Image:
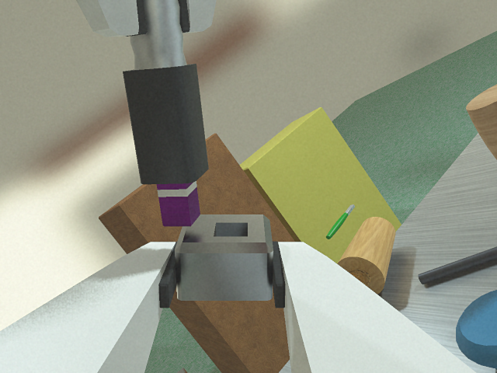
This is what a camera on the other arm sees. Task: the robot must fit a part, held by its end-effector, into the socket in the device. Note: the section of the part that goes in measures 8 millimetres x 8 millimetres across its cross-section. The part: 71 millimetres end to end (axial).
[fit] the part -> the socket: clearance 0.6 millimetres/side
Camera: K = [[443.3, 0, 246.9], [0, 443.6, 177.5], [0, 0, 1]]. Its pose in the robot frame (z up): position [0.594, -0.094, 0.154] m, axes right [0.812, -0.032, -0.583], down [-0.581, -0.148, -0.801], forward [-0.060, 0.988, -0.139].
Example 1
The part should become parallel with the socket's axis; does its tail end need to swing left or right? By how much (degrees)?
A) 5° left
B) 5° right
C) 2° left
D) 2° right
B
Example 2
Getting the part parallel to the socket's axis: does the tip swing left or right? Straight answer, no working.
left
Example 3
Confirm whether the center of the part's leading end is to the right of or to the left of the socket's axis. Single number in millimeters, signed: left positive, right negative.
+13
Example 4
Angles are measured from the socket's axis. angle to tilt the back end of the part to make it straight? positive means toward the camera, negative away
+2°
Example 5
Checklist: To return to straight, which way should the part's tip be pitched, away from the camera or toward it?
The tip should be pitched 2° away from the camera.
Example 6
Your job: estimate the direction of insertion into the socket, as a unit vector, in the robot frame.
[-0.57, 0.16, -0.80]
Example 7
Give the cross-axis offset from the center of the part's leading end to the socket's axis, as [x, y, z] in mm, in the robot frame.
[10.8, -0.1, -7.7]
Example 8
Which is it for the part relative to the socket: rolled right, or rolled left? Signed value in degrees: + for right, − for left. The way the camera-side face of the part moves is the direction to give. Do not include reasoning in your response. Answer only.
-12
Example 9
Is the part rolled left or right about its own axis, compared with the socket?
left
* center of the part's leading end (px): (182, 220)
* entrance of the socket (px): (231, 229)
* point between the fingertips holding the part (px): (158, 33)
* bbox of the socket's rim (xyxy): [213, 222, 247, 236]
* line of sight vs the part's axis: 69°
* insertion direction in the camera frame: [0.00, 0.95, 0.31]
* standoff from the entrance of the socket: 3 mm
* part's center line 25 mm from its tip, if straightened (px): (177, 130)
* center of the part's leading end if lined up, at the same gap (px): (231, 220)
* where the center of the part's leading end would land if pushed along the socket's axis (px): (182, 229)
